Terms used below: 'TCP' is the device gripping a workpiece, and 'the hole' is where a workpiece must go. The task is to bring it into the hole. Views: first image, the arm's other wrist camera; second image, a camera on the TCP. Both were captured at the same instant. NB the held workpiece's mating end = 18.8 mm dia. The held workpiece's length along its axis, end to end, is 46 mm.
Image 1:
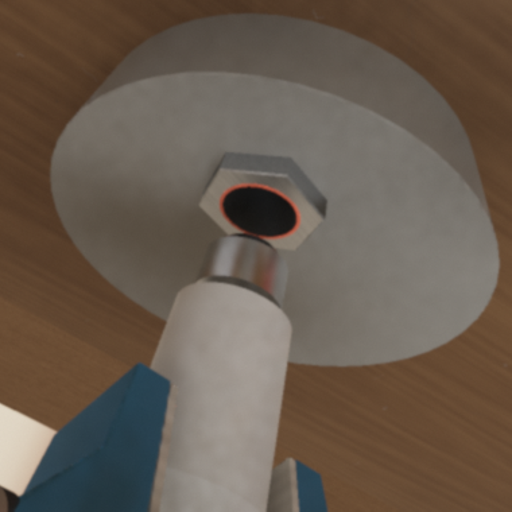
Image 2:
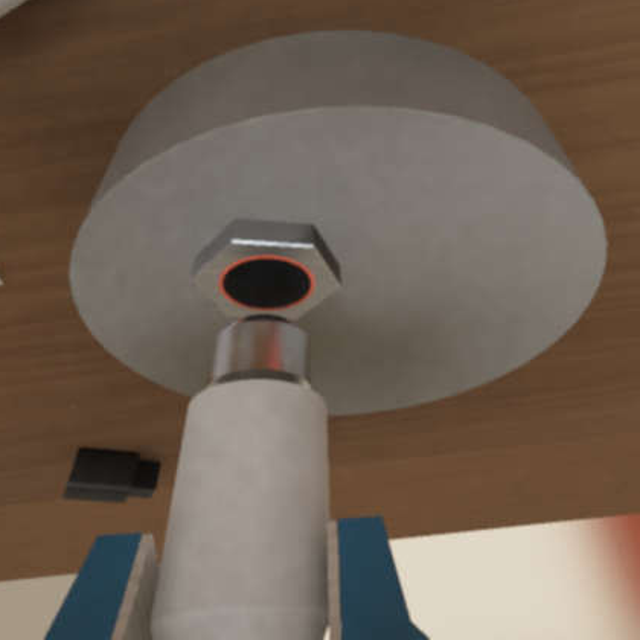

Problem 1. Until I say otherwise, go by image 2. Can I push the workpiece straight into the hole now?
Yes. It's lined up and straight, so push it straight in.
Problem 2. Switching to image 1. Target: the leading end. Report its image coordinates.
(249, 251)
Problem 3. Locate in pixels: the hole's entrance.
(259, 212)
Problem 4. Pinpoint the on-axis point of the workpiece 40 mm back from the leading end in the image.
(184, 504)
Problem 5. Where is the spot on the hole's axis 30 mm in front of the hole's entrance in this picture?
(224, 350)
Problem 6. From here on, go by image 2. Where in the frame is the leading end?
(263, 331)
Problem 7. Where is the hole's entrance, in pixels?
(267, 284)
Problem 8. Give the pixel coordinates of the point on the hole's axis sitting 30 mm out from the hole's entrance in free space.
(255, 449)
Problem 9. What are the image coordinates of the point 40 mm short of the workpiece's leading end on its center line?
(242, 631)
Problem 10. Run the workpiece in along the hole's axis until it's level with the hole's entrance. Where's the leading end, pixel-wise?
(267, 284)
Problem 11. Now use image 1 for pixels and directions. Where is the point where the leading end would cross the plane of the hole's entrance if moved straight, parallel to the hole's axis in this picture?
(259, 212)
